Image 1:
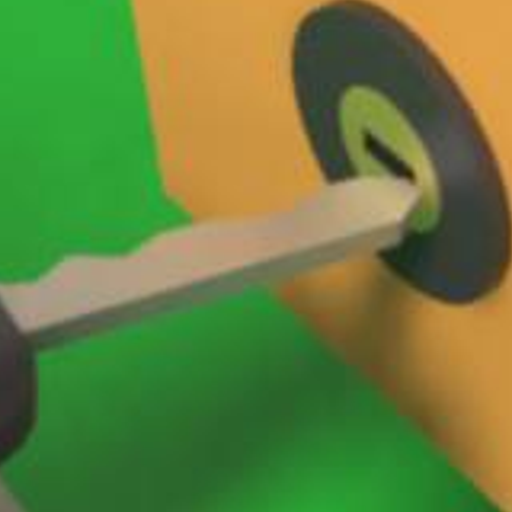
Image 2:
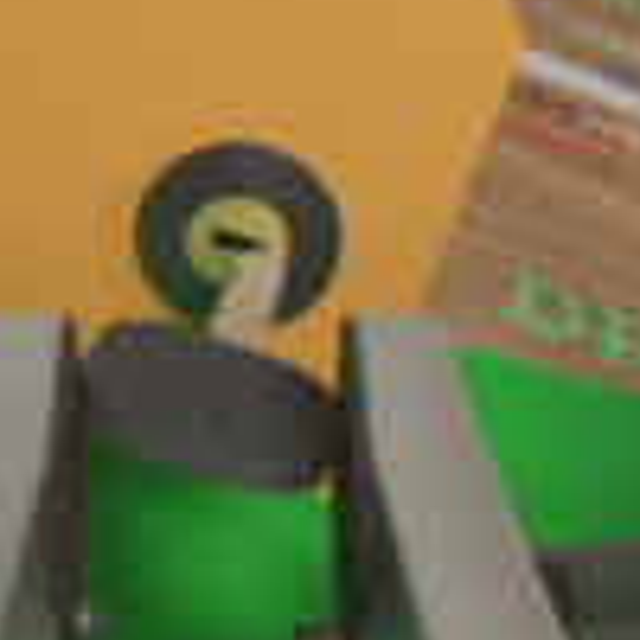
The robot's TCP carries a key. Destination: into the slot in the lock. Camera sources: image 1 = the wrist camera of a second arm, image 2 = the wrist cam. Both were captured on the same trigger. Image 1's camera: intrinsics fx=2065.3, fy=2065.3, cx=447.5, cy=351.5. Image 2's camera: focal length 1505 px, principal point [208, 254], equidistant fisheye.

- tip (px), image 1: [412, 198]
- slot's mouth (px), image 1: [389, 159]
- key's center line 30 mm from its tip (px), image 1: [45, 305]
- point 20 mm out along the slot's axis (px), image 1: [172, 281]
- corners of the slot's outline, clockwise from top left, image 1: [362, 125], [415, 169], [416, 194], [364, 150]
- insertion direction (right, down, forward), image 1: [0.78, -0.48, 0.41]
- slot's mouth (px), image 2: [237, 243]
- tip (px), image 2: [260, 261]
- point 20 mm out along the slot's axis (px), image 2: [228, 328]
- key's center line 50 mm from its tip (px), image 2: [203, 421]
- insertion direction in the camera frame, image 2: [0.07, -0.47, 0.88]
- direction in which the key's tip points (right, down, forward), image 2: [0.13, -0.28, 0.95]
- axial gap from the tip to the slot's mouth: 0 mm
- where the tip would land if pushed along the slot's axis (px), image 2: [260, 260]
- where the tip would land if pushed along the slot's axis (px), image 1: [417, 195]
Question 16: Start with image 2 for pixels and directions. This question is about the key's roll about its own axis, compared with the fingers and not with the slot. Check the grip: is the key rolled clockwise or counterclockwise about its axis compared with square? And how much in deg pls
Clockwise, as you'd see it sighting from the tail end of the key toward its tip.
clockwise, 17.0°
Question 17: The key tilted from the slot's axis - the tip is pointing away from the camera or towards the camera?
away
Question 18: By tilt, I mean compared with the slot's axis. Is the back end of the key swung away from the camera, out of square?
No
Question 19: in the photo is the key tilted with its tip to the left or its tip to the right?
right
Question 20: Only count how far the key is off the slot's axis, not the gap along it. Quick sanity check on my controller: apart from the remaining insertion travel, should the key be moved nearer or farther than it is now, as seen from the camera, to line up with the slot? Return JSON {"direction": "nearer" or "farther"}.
{"direction": "nearer"}
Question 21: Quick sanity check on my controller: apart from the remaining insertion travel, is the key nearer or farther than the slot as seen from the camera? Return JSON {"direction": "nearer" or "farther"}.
{"direction": "farther"}
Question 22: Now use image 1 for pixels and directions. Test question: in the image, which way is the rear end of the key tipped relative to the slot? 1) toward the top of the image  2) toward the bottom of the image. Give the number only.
1
